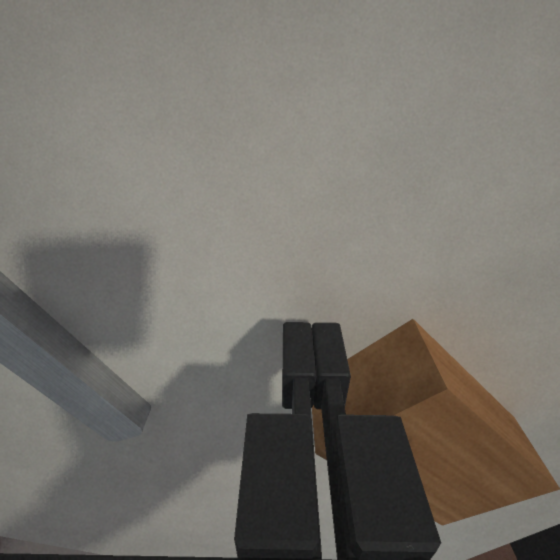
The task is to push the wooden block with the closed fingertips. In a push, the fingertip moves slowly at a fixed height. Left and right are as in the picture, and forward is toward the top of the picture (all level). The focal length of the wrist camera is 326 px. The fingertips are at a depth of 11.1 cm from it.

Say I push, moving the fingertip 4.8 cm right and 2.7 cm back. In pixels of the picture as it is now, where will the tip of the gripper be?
[431, 390]

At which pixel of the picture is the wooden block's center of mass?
[429, 433]

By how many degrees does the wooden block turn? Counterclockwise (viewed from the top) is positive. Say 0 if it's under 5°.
-18

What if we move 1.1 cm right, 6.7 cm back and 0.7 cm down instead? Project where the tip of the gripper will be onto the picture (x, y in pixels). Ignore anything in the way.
[324, 431]

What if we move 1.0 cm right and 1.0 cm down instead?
[335, 320]

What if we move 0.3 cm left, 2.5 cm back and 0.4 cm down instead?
[299, 376]

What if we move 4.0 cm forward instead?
[317, 232]

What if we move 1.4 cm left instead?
[268, 339]
